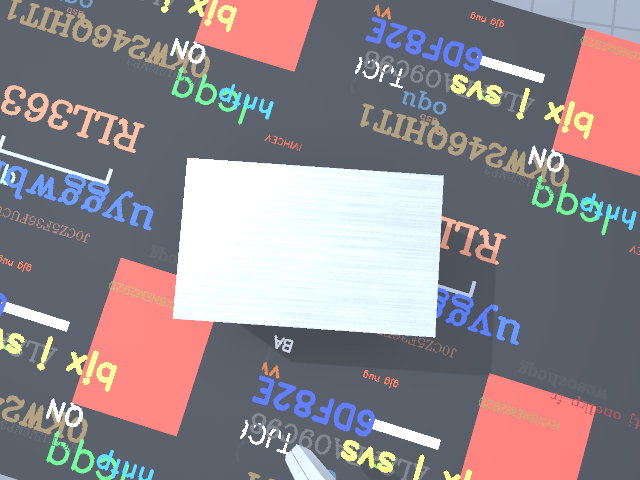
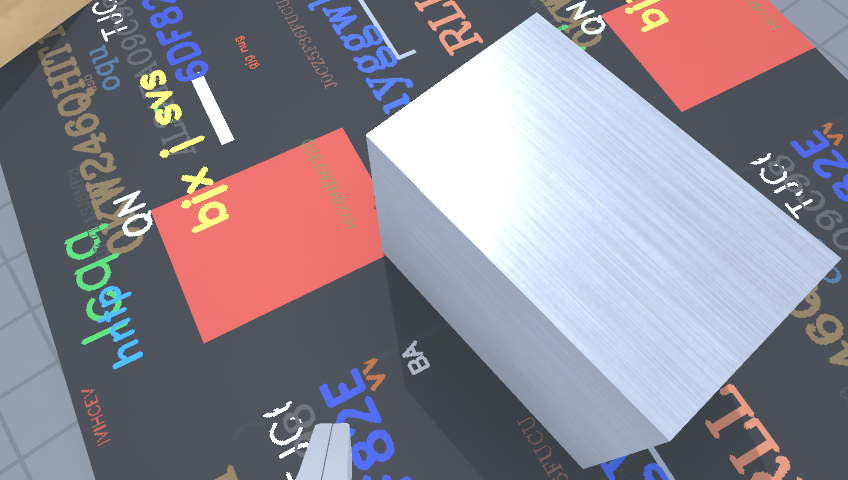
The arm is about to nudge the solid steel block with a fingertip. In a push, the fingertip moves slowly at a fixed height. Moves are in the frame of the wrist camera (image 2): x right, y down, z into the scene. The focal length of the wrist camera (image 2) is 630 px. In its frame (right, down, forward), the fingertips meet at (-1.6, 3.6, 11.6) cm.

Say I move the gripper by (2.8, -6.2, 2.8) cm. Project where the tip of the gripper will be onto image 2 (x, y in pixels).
(473, 127)

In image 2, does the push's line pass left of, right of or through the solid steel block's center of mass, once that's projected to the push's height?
Left of it

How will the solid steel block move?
It slides, and turns clockwise by about 30° (seen from above).

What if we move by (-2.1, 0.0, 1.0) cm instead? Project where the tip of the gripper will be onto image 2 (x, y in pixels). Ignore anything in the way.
(235, 421)

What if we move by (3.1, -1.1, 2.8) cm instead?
(489, 347)
